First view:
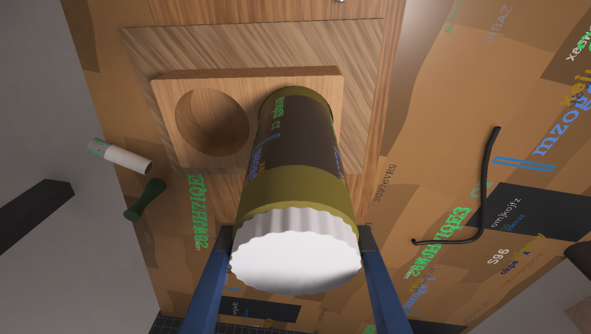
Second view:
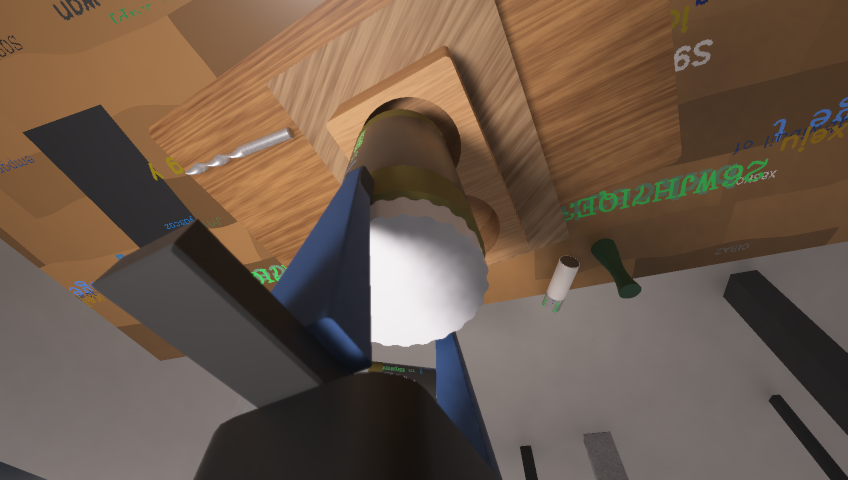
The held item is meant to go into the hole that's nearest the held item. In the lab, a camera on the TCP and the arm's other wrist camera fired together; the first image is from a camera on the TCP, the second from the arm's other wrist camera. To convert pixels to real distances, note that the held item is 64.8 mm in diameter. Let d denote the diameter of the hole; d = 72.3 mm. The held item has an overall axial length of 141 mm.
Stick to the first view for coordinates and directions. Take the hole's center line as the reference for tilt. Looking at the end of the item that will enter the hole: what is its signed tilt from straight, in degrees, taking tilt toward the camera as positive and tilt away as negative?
6°

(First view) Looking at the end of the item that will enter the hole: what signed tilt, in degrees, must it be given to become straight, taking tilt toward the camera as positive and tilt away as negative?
-6°

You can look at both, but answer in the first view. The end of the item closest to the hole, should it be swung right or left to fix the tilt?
It should be swung right.

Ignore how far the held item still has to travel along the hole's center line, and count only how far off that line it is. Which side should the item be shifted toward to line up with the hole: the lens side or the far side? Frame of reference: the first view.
the far side
